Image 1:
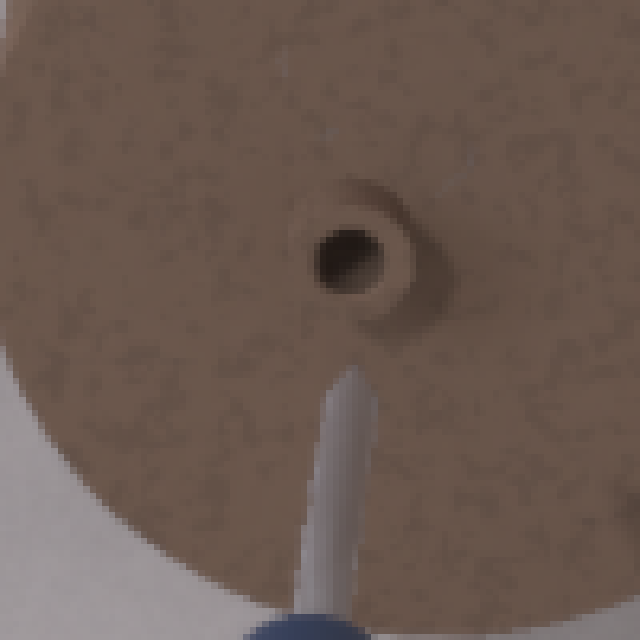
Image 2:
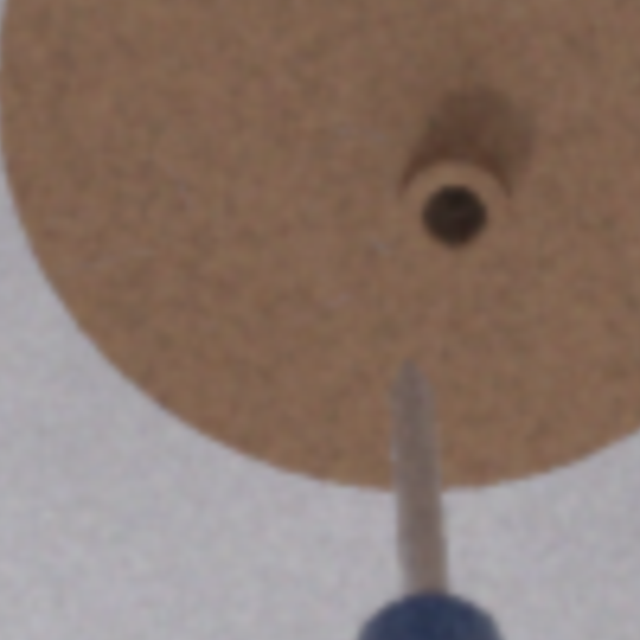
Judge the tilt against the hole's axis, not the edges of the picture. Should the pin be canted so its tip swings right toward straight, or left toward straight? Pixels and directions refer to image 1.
Left
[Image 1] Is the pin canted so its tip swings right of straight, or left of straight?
Right
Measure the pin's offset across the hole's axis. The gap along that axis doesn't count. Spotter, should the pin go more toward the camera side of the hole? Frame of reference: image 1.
No
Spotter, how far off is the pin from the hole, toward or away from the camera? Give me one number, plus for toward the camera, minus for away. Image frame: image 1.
+3.1 mm
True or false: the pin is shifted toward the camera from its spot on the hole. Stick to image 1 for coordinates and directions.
True
